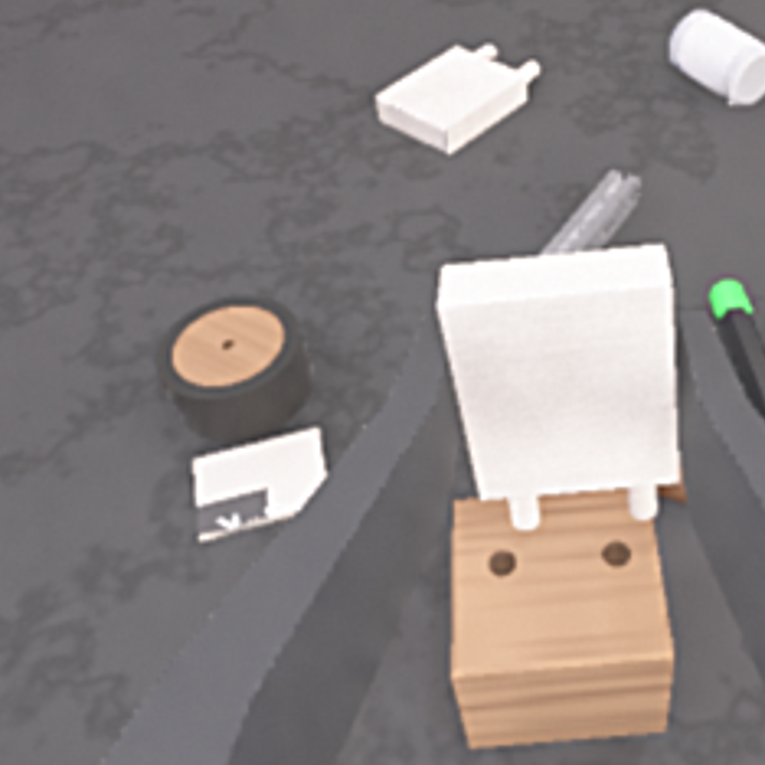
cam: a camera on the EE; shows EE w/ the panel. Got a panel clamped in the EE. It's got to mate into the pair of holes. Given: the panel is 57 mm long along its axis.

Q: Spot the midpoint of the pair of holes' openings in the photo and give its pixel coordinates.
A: [559, 558]

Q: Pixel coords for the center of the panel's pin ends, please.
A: [584, 516]

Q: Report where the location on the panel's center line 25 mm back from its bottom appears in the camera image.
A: [572, 422]

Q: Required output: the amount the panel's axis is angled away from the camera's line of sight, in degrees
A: 41.1°

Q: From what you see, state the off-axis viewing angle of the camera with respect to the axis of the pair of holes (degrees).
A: 30.2°

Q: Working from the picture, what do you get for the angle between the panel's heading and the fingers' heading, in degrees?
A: 79.1°

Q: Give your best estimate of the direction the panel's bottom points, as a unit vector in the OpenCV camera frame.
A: [0.10, 0.80, 0.60]

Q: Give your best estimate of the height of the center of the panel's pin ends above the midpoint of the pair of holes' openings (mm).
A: 8.8 mm

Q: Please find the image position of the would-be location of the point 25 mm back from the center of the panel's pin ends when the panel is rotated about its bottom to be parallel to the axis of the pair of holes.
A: [582, 437]

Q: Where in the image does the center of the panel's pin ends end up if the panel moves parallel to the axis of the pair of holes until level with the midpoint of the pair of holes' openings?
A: [585, 540]

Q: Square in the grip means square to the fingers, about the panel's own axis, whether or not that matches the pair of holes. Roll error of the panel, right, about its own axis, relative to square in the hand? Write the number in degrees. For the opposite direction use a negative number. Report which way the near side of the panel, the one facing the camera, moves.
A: +1.6

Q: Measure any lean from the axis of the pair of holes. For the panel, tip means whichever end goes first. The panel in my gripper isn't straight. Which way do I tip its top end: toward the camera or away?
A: Toward the camera.

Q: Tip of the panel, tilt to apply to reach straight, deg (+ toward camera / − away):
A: -8.5°

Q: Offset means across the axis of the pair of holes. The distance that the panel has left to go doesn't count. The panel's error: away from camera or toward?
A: Away from the camera.

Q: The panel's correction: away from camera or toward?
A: Toward the camera.

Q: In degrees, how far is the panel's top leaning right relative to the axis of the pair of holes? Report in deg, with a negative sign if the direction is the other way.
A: -3.8

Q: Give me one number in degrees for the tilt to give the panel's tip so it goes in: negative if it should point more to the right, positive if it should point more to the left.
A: +3.8°
